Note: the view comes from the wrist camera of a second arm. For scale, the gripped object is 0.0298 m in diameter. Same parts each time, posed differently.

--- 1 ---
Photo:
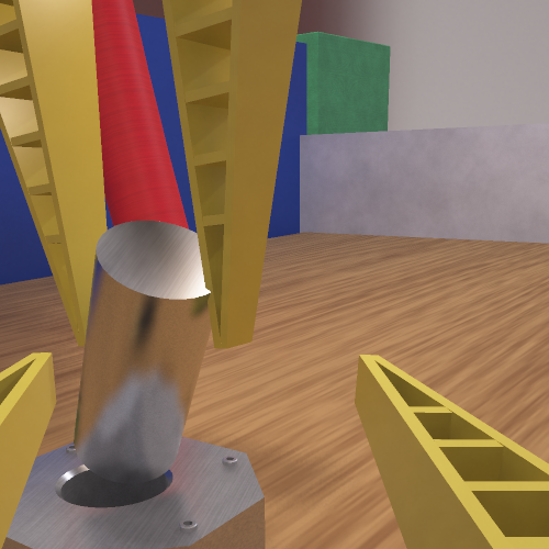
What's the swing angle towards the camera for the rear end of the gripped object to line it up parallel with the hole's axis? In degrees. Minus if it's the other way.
-29

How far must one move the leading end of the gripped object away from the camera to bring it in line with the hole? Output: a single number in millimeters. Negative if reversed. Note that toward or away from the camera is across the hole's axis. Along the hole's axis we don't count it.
-3.9
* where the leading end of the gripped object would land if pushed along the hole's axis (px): (129, 473)

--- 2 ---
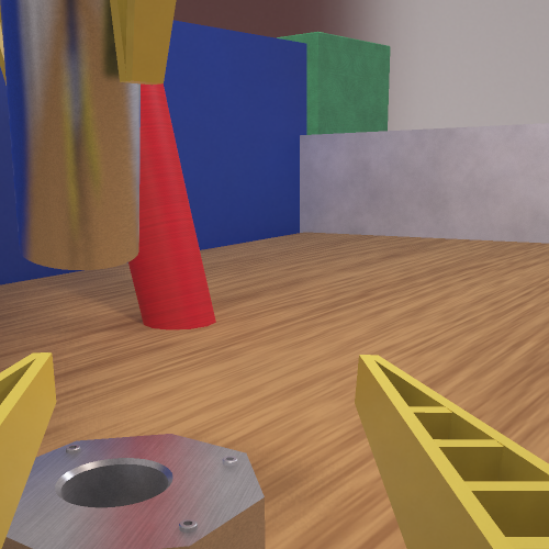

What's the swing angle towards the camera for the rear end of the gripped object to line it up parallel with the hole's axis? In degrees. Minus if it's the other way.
-14

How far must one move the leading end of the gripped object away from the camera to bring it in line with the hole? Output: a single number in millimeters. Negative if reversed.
+1.2
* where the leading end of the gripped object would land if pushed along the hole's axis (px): (102, 484)

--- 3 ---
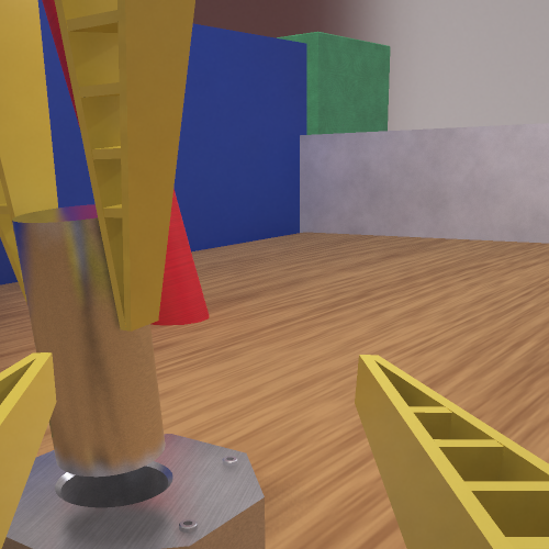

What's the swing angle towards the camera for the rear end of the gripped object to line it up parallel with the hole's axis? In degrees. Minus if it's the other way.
-3

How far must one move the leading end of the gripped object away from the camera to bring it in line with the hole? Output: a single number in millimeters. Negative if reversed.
+4.2
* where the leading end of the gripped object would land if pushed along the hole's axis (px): (114, 487)
